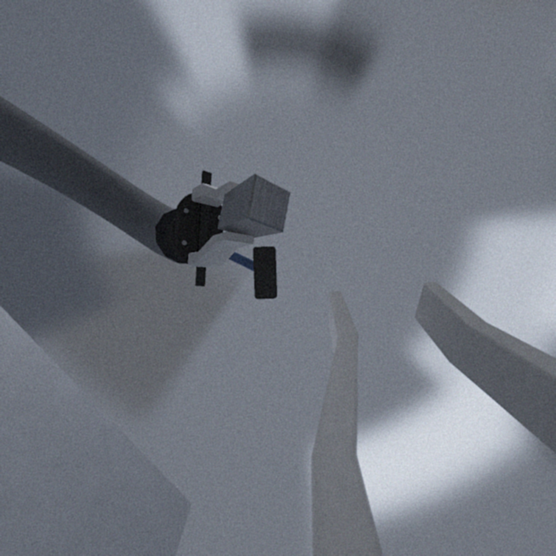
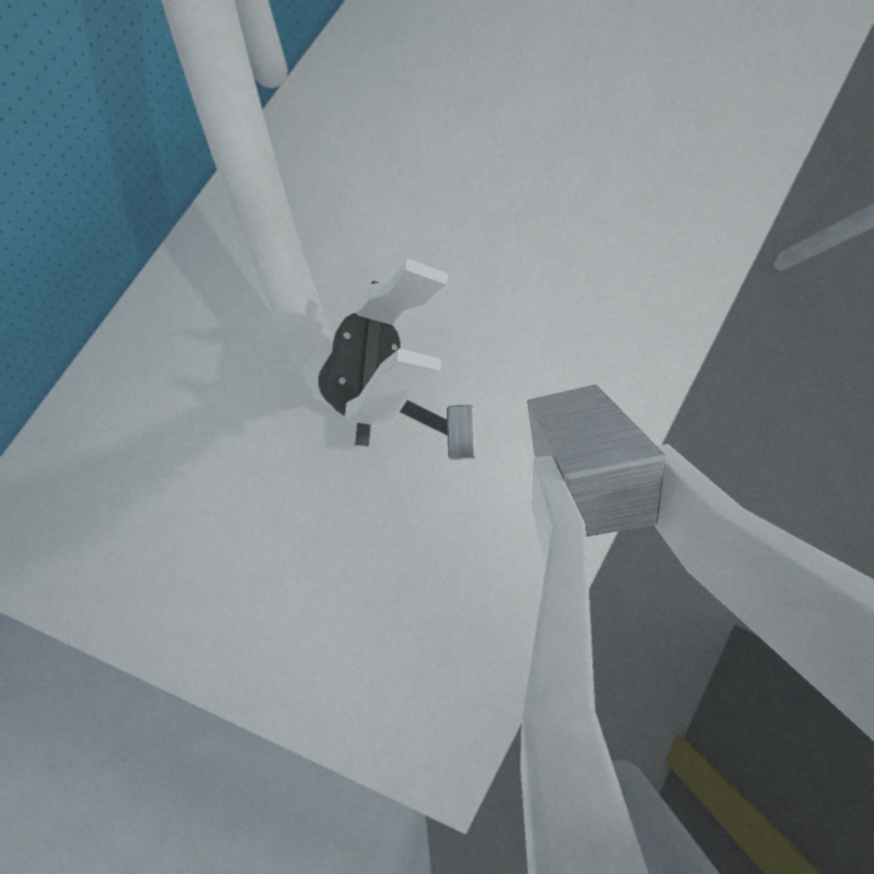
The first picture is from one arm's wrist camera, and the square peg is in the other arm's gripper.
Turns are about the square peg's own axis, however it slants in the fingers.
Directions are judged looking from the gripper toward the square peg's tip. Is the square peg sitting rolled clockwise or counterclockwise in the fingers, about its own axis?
Counterclockwise
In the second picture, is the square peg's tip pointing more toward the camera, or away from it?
Away
